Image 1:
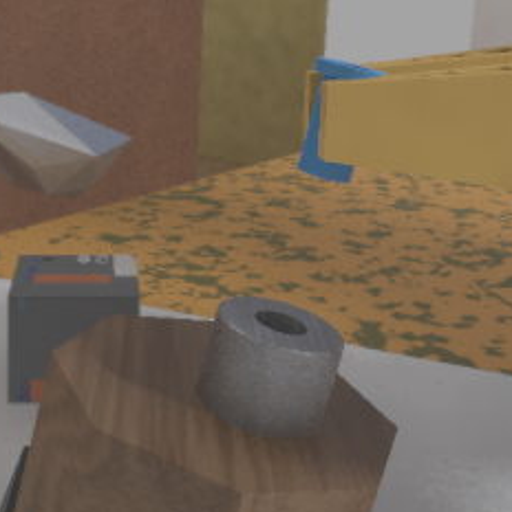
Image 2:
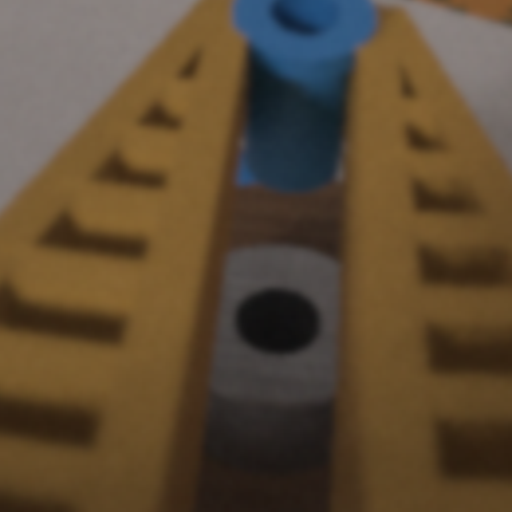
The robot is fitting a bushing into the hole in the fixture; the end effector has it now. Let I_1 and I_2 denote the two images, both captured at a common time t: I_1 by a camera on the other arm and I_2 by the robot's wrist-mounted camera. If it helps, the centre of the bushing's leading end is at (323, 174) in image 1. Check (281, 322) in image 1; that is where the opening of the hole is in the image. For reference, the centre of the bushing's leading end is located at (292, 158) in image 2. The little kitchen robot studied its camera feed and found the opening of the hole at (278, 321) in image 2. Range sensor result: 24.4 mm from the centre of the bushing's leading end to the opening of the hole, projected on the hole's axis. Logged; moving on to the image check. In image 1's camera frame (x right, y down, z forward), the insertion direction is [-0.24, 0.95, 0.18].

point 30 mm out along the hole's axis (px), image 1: (333, 139)
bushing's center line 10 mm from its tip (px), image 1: (341, 110)
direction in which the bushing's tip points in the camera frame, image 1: [-0.24, 0.95, 0.18]
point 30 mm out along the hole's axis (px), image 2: (295, 113)
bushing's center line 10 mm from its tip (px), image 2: (299, 75)
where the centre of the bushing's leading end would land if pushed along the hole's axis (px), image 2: (278, 321)
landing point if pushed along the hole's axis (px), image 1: (281, 322)
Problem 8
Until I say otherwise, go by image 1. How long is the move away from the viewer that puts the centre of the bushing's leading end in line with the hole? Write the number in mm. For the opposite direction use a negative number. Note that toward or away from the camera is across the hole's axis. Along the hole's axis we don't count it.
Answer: 0.0
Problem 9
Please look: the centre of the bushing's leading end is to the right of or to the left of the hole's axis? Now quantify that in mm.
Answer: 0.0 mm
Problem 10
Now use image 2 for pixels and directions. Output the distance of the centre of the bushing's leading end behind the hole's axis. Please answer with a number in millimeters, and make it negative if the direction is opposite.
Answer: 0.0
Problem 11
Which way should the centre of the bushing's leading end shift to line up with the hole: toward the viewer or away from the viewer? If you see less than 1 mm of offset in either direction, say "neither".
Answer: neither
